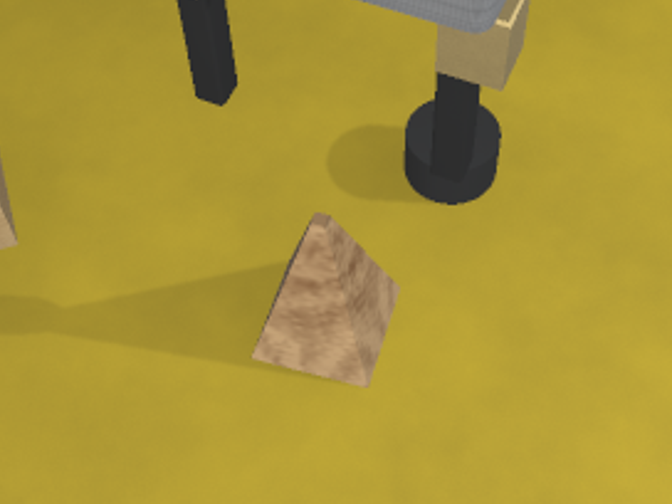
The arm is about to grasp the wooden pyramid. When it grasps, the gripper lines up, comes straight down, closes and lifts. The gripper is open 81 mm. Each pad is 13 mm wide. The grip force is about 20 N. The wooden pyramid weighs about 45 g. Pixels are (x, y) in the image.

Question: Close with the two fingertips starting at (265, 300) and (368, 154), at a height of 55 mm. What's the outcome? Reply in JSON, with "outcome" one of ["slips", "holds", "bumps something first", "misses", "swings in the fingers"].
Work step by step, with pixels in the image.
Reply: Way in: clear.
The fingers overlap it by 22 mm from their tips.
Width at the pads: 17 mm
Once gripped, the pads press on it about 20° from head-on.
Weight: about 45 g
Center of mass: (325, 296), 5 mm horizontally from the middle of where it's gripped
The pads can hold that.
Answer: {"outcome": "holds"}
